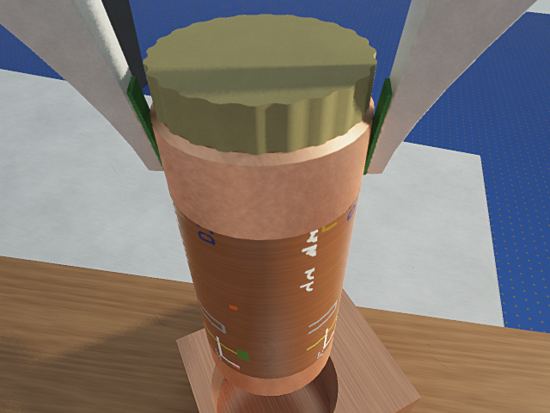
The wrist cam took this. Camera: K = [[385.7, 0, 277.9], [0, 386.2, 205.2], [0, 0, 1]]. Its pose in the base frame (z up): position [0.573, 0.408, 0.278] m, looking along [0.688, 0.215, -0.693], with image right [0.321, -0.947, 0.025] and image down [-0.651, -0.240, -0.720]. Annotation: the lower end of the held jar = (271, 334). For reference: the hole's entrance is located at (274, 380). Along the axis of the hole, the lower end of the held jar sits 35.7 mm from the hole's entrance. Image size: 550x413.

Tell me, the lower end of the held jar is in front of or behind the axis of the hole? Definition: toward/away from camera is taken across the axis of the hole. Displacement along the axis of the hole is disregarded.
Behind

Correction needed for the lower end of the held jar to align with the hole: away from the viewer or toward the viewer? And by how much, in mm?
9 mm toward

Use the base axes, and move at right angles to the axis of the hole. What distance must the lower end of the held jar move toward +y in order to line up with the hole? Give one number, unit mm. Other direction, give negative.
-6

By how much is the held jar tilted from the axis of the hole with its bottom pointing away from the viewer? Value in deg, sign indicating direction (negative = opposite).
-1

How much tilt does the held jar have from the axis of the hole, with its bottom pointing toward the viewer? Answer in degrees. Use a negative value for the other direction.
1

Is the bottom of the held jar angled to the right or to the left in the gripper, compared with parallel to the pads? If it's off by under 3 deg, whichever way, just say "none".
none

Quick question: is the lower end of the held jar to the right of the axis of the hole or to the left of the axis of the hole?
Left

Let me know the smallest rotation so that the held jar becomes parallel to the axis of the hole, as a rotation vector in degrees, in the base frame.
[2, 0, 0]

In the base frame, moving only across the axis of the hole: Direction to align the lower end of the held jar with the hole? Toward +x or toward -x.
-x

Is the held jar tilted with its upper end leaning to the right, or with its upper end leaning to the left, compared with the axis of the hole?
Left
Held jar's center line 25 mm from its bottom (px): (270, 307)
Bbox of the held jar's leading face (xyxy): [214, 287, 327, 392]
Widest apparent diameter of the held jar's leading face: 114 px
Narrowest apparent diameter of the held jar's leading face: 105 px
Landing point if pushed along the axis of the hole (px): (270, 364)
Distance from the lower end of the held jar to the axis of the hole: 9 mm
